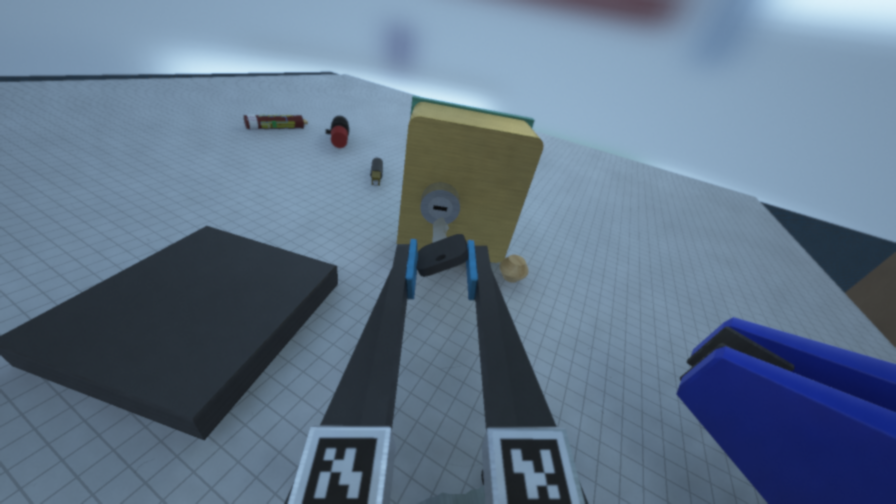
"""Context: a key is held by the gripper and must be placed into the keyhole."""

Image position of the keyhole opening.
(440, 208)

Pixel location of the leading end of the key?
(441, 219)

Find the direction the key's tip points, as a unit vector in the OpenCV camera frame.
[-0.03, -0.44, 0.90]

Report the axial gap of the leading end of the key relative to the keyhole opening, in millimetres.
20.1

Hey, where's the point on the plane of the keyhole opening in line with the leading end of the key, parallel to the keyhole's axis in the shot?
(441, 200)

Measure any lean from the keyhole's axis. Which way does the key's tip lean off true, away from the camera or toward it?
Away

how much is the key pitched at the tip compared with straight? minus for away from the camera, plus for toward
-9°

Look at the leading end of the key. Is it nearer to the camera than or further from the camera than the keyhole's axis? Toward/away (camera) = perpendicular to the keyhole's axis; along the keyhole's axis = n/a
Nearer

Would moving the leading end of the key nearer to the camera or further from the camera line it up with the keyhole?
Further

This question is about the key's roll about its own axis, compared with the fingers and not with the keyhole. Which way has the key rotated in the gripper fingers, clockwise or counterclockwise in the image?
Counterclockwise

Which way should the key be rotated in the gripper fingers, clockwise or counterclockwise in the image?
Clockwise

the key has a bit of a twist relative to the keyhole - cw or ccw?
ccw

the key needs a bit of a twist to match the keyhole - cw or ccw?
cw
